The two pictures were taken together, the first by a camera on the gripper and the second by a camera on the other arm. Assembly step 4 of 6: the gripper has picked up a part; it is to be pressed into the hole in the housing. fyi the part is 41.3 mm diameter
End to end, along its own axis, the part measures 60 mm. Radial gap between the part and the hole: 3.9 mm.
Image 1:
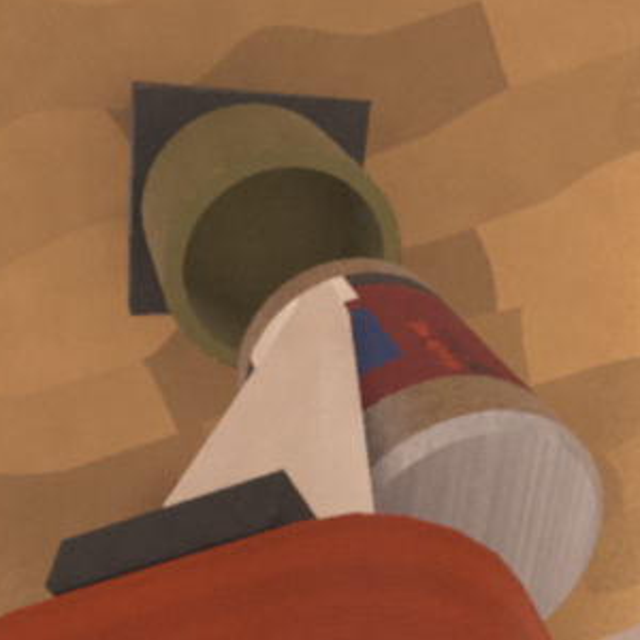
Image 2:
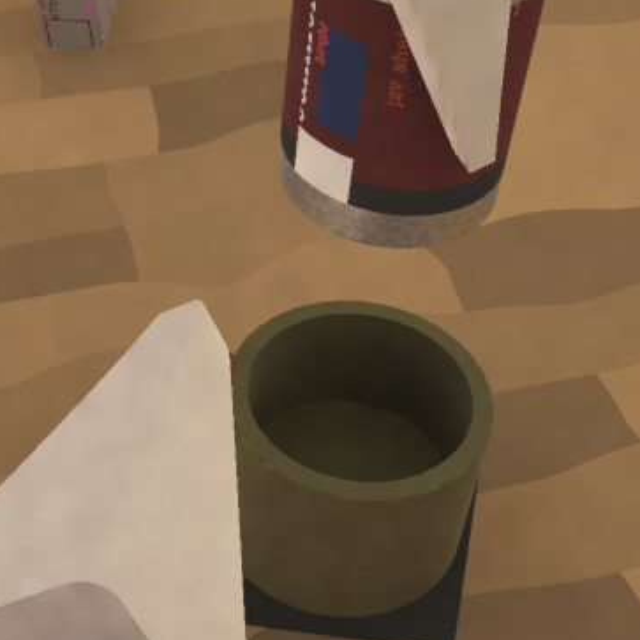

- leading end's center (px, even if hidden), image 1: (344, 357)
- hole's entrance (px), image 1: (287, 266)
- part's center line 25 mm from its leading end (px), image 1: (388, 423)
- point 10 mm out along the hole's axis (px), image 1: (297, 283)
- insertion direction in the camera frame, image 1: [-0.33, -0.41, 0.85]
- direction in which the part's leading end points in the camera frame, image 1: [-0.33, -0.38, 0.86]
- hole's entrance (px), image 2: (361, 393)
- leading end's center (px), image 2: (386, 183)
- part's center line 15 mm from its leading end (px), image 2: (398, 116)
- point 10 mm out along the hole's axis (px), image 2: (366, 361)
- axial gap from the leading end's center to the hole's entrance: 53.9 mm
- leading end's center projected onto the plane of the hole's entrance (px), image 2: (353, 380)
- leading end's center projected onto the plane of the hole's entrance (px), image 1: (278, 253)

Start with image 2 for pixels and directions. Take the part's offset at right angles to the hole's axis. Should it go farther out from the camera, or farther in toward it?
Farther in toward the camera, 3.5 mm.

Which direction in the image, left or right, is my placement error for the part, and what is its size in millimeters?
Left, 2.1 mm

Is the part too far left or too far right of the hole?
left

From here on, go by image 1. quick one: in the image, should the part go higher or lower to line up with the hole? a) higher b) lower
b

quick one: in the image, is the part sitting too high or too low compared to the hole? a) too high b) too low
a
